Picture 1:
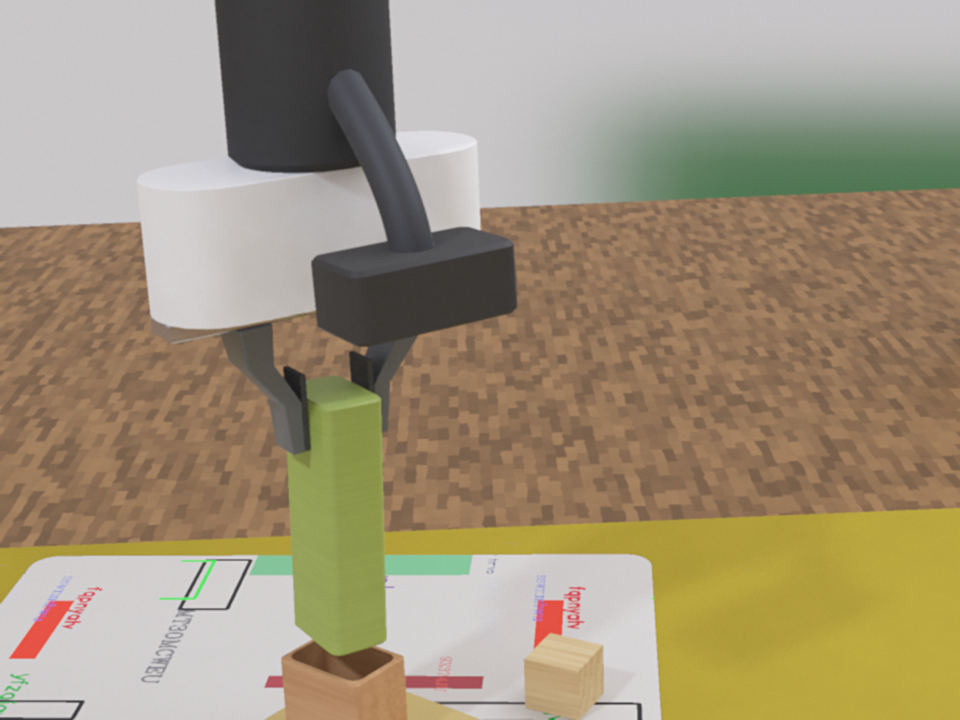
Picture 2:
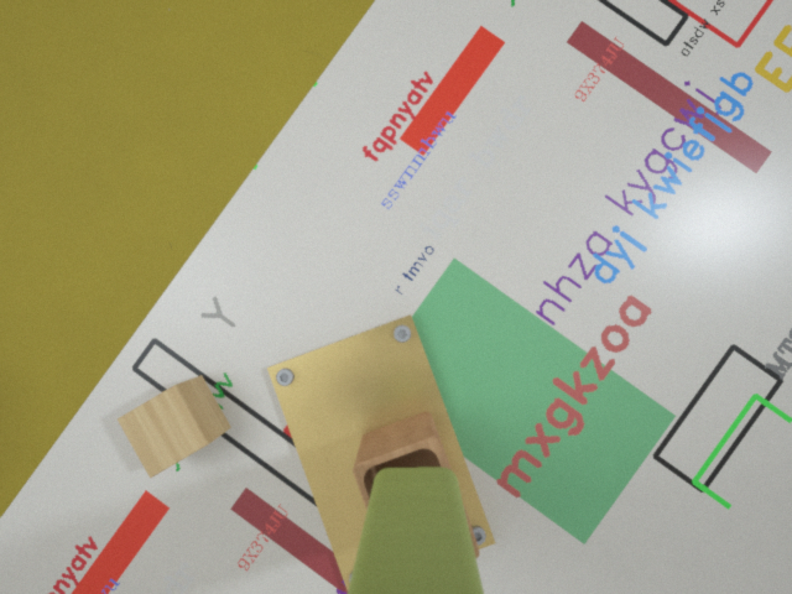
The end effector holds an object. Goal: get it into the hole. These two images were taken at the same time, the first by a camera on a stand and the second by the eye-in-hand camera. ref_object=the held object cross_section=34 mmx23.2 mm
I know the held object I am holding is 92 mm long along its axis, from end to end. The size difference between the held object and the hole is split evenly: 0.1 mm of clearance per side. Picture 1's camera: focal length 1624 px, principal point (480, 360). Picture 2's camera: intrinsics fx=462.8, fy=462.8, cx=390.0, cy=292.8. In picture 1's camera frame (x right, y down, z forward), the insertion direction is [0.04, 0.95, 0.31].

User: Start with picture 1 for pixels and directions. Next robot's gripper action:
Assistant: Turn the object 18.5 degrees counterclockwise, as seen from its rear end. Then push it straight in.
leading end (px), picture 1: (340, 632)
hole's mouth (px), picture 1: (342, 656)
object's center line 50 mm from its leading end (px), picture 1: (335, 504)
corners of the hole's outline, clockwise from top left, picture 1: (286, 656), (329, 632), (398, 656), (355, 683)
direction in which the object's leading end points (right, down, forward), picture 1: [0.01, 0.96, 0.29]
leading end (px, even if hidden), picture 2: (417, 528)
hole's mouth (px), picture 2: (416, 512)
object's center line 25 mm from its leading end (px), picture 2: (417, 582)
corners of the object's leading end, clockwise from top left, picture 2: (376, 469), (454, 468), (458, 587), (380, 587)
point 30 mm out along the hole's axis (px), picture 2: (420, 570)
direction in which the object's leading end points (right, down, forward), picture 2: [0.06, 0.02, 1.00]
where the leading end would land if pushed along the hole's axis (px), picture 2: (416, 512)
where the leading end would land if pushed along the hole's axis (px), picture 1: (342, 656)
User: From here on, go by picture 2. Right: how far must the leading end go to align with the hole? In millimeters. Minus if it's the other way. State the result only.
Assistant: 0
